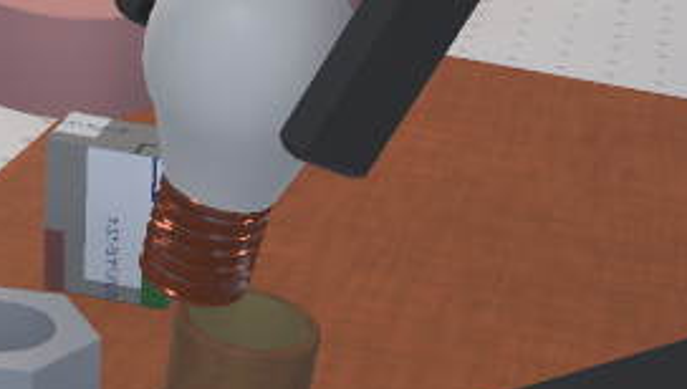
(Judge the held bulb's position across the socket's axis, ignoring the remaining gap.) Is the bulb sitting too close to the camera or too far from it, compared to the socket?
Too far

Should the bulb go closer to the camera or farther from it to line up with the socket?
Closer

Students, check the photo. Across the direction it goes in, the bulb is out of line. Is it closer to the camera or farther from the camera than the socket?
Farther

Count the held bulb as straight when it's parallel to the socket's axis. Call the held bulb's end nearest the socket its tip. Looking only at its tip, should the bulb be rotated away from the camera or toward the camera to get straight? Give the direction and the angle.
Toward the camera, 6°

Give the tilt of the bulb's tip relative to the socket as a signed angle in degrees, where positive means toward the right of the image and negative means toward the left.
-6°

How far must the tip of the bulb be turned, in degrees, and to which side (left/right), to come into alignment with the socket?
6 degrees, right

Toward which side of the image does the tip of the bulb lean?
Left

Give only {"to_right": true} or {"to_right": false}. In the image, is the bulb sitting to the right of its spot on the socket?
{"to_right": false}

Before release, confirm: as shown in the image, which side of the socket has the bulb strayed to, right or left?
Left
